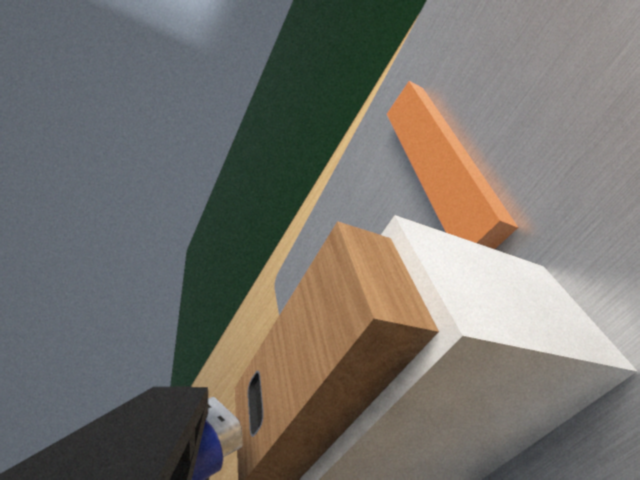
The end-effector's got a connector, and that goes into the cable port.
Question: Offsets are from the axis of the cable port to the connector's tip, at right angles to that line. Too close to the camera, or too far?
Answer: Too close.
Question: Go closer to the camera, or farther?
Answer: Farther.
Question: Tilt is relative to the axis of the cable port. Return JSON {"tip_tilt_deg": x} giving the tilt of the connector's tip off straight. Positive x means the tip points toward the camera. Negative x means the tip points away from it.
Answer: {"tip_tilt_deg": -7}
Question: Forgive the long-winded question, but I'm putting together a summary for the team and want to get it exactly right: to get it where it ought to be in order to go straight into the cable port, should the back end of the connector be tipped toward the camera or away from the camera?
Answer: Away
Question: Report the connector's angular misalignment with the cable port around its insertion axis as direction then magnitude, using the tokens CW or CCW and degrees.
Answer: CCW 31
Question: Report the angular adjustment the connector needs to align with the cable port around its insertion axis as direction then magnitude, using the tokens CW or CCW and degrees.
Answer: CW 31
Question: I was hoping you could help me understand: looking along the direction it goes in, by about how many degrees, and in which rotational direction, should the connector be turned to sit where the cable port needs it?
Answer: 31° clockwise
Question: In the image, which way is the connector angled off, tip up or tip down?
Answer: Tip up
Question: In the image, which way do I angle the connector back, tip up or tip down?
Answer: Tip down
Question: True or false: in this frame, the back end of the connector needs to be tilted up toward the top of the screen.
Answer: True
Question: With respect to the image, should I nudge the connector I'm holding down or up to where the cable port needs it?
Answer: up
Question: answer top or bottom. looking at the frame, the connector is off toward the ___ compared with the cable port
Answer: bottom
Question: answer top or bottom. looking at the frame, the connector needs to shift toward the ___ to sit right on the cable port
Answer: top
